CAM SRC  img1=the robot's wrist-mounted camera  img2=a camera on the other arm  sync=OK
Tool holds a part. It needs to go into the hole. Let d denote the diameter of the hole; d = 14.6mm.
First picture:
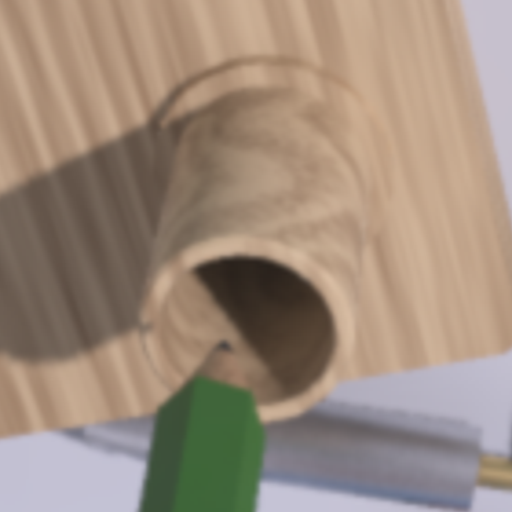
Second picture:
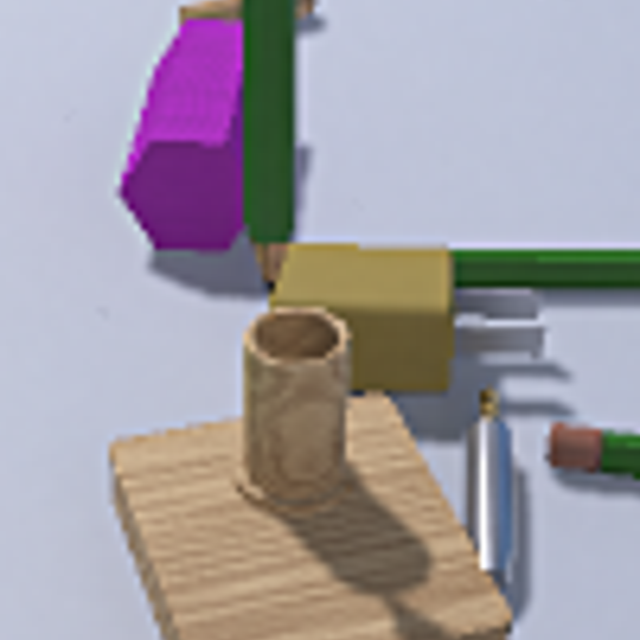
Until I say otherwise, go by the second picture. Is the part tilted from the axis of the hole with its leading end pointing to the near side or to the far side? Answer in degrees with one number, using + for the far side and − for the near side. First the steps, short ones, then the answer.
If it were straight, the part would be seen about 56° from end-on
It's seen about 57° from end-on
Its rear end leans 57 - 56 = 1° to the far side, so its leading end points to the near side
Final answer: -1
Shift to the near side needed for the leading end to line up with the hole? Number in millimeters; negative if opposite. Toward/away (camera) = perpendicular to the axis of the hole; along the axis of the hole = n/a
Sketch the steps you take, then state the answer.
The second picture: leading end at [270, 292], hole at [296, 335]
The first picture: leading end at [224, 345], hole at [246, 334]
Let g be the gap along the axis, d the offset away from the second picture's camera, and s the offset to the right in the second picture
s ≈ -4.4 mm
In the second picture it looks 7.0 mm out along the axis: 0.81 g + 0.58 d = 7.0
In the first picture it looks -1.6 mm across the axis (right is positive): 0.99 d + 0.11 s = -1.6
Solving: g = 9.4 mm, d = -1.1 mm
Final answer: -1.1
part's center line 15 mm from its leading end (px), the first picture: [208, 446]
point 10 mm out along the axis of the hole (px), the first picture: [235, 397]
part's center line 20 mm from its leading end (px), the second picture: [270, 185]
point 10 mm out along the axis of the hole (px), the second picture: [297, 285]
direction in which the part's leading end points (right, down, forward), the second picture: [0.00, 0.76, 0.65]
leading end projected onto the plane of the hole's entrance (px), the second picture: [270, 339]
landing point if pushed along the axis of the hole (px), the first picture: [234, 286]
